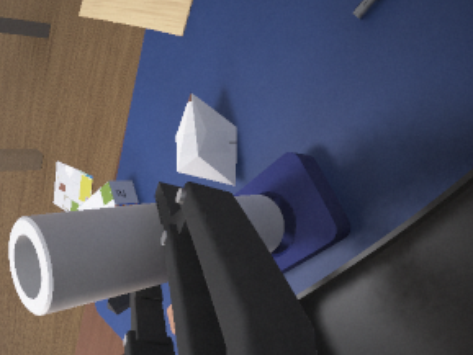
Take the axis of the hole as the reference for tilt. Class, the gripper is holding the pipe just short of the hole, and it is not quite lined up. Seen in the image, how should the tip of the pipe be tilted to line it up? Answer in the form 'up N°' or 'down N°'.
down 2°
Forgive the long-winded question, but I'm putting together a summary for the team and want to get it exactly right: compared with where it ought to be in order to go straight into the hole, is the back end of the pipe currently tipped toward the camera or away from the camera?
Toward
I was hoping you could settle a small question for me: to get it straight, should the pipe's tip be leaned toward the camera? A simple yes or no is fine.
Yes
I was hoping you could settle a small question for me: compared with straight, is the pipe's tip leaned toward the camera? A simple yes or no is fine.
No
